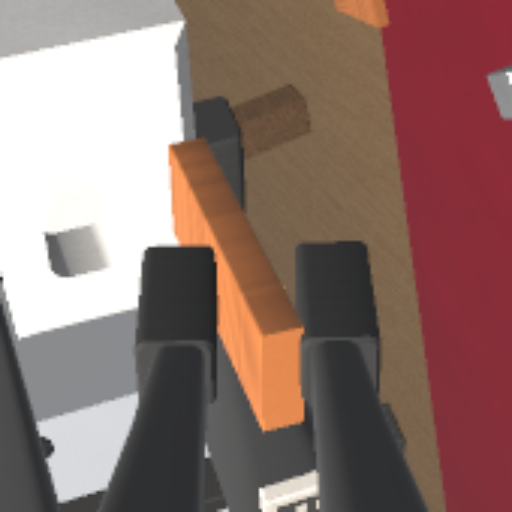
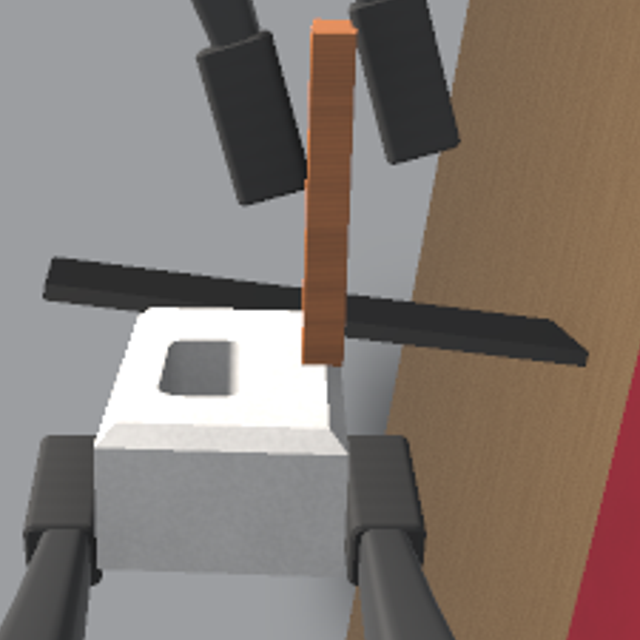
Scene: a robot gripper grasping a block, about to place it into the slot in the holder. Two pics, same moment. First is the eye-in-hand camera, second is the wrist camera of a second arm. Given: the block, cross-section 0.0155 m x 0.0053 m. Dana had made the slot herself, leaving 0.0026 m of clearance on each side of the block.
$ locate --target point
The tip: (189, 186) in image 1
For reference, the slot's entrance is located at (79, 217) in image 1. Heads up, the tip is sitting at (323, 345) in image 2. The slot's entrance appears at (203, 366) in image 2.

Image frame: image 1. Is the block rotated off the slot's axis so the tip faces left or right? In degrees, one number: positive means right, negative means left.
0
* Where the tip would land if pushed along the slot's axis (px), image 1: (184, 176)
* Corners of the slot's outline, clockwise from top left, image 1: (32, 166), (108, 149), (123, 264), (52, 281)
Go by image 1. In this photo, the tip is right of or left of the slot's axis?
Right
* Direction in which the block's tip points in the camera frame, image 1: [-0.30, -0.56, 0.77]
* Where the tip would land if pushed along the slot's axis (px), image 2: (322, 362)
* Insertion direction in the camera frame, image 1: [-0.31, -0.56, 0.77]
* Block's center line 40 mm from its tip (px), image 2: (334, 30)
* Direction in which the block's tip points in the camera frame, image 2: [-0.01, 0.93, 0.37]
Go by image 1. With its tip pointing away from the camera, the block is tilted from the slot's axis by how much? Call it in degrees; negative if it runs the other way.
0
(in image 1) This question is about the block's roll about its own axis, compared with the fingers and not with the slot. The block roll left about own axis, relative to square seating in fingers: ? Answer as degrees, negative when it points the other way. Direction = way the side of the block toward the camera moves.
0
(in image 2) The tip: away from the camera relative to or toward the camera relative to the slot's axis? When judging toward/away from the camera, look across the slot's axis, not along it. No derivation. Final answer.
Away
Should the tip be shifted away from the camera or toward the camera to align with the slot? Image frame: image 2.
Toward
